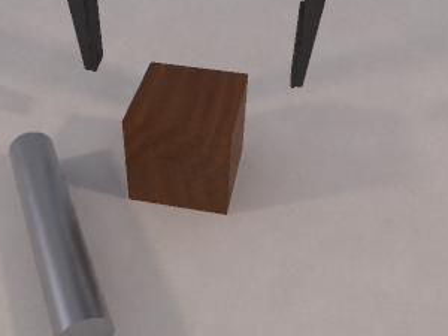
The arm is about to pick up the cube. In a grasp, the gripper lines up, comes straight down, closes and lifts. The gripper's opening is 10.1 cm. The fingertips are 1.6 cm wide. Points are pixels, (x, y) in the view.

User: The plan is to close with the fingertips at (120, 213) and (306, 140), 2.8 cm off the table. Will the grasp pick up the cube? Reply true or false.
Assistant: false
